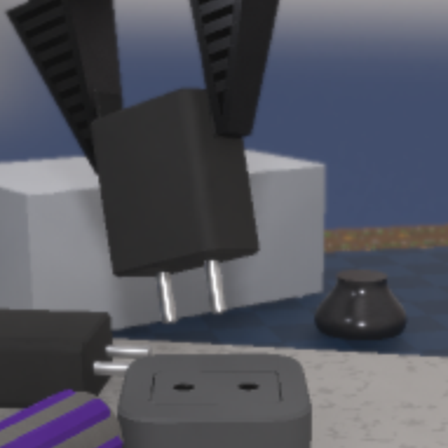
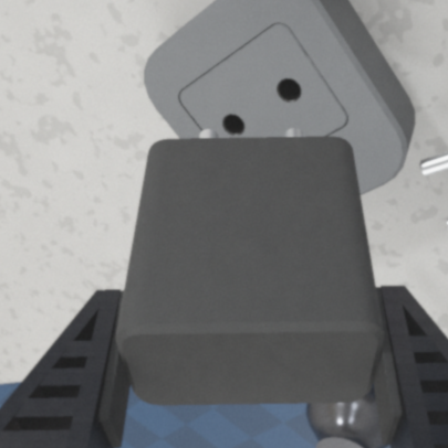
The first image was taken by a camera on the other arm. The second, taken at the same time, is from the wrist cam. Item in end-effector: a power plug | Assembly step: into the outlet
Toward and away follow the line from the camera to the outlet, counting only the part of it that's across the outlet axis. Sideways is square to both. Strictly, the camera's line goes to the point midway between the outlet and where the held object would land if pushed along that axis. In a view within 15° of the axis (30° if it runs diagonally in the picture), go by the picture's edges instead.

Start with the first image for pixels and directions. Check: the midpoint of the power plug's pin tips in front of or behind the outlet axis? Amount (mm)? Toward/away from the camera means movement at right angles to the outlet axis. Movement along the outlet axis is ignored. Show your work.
The first image: tip at (194, 317), outlet at (216, 386)
The second image: tip at (251, 135), outlet at (260, 108)
Let g be the gap along the axis, d the offset away from the first image's camera, and s the offset to the right in the first image
s ≈ -6.2 mm
In the first image it looks 19.9 mm out along the axis: 0.95 g + 0.32 d = 19.9
In the second image it looks 1.9 mm across the axis (right is positive): 0.95 d - 0.32 s = 1.9
Solving: g = 21.0 mm, d = -0.1 mm
Answer: in front, 0.1 mm
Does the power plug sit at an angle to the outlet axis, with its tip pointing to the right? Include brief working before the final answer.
Tip at (194, 317)
50 mm back along its center line: (168, 145)
If it were straight, that would be at (191, 141)
The difference has a component of 24.4 px to the left
At about 3.58 px/mm, that's 24.4 / 3.58 = 6.8 mm
Its back end leans asin(6.8 / 50) = 8° that way, so its tip points to the right
Answer: yes
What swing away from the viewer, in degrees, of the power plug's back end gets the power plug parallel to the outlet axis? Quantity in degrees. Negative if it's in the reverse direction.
-19
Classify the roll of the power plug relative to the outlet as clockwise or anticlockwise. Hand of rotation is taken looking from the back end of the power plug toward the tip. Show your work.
Across its tip, its midline runs from (164, 323) to (224, 311)
Matched to the outlet, that would run from (154, 323) to (233, 311)
So it's rolled about 39° clockwise
Answer: clockwise
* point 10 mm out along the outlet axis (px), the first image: (215, 354)
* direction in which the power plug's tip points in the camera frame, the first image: [0.15, 0.99, 0.01]
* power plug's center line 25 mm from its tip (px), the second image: (251, 213)
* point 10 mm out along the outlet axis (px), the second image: (247, 125)
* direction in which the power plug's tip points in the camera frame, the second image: [-0.01, -0.75, 0.66]
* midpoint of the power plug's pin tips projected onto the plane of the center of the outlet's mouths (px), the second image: (278, 96)
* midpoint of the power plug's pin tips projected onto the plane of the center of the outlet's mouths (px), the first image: (195, 387)
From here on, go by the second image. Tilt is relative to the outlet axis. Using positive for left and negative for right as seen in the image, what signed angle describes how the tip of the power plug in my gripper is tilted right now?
20°
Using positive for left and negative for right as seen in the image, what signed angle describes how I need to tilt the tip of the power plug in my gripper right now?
-20°
